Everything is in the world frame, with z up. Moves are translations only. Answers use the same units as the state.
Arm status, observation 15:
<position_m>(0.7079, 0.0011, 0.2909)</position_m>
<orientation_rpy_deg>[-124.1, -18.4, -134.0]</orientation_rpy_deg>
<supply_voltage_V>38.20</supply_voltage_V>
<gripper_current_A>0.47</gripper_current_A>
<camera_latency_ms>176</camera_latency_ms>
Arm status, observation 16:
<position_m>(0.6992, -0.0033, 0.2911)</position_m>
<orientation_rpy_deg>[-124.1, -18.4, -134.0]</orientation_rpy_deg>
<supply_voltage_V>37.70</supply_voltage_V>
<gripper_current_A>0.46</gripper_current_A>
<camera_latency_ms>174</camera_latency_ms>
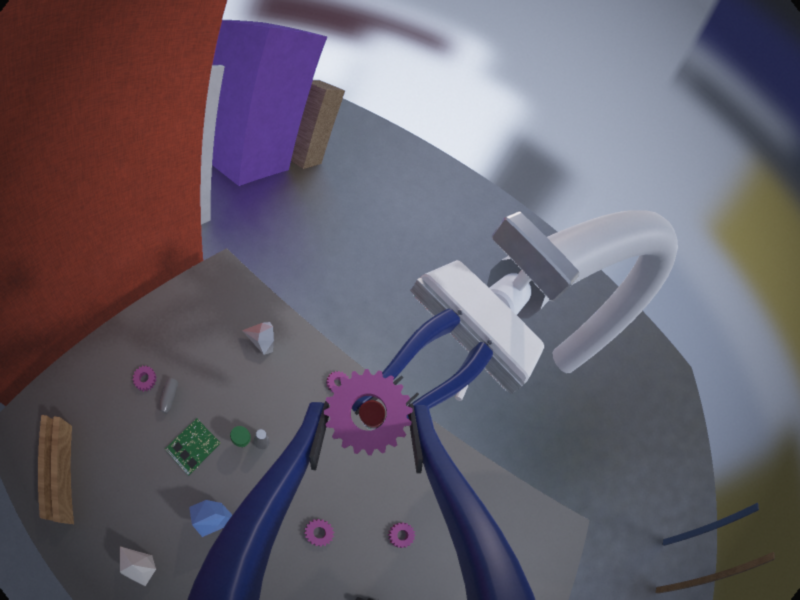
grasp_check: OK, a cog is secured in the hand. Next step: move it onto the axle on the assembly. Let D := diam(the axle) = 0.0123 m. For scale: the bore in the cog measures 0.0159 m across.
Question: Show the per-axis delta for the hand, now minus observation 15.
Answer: (-0.0087, -0.0044, 0.0002)
